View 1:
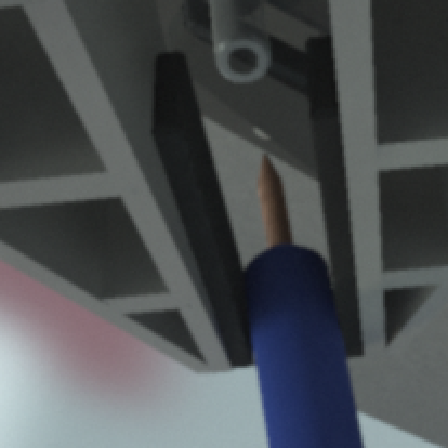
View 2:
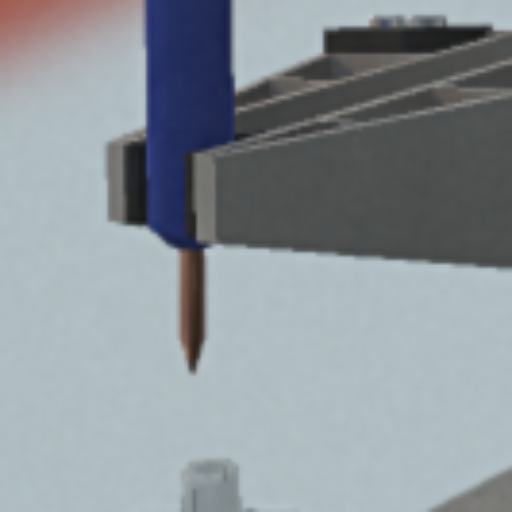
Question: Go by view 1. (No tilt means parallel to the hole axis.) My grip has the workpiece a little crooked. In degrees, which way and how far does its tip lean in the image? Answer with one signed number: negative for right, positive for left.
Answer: 3°

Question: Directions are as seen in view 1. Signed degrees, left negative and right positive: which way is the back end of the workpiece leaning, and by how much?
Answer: +3°

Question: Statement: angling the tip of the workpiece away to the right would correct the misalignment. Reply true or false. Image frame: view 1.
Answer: true

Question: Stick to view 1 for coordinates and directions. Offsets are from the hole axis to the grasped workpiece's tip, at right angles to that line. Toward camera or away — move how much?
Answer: 2.3 mm toward the camera.

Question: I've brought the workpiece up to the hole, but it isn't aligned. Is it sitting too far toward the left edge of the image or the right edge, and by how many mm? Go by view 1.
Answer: The right edge, 1.2 mm

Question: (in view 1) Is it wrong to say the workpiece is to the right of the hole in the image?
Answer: No
